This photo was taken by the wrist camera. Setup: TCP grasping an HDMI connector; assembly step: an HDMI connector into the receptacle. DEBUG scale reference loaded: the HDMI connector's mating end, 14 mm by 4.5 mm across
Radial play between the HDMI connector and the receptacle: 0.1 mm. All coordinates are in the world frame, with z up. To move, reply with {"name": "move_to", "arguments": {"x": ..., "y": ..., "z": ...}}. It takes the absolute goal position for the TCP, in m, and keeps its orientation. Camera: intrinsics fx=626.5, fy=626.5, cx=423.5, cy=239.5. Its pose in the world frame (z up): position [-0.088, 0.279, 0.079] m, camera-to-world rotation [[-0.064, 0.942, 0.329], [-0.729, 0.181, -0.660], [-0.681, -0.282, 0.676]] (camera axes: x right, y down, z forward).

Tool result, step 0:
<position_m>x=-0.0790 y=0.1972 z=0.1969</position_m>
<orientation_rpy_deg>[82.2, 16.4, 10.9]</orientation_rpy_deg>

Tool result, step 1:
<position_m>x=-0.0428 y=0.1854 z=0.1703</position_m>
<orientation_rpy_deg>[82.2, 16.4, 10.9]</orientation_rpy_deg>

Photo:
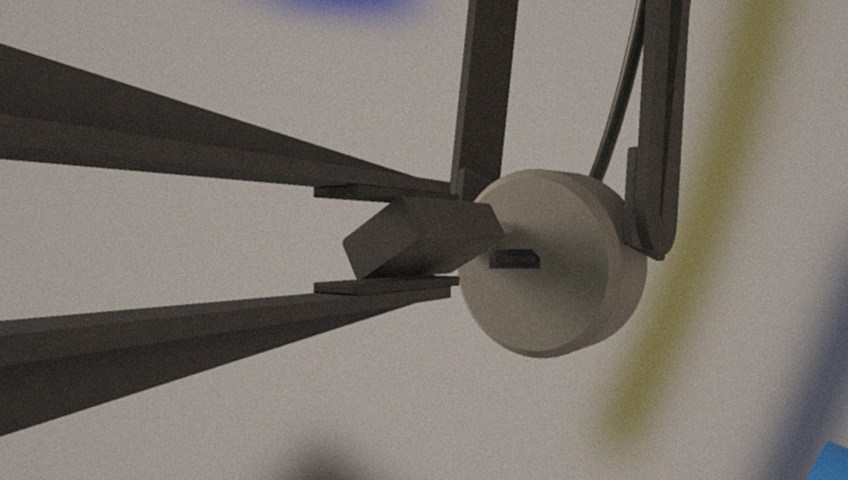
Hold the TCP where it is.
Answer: {"name": "move_to", "arguments": {"x": -0.0428, "y": 0.1854, "z": 0.1703}}
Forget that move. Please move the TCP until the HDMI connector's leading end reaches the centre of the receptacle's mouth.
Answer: {"name": "move_to", "arguments": {"x": -0.0399, "y": 0.1847, "z": 0.1628}}
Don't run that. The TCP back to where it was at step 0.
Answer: {"name": "move_to", "arguments": {"x": -0.0790, "y": 0.1972, "z": 0.1969}}
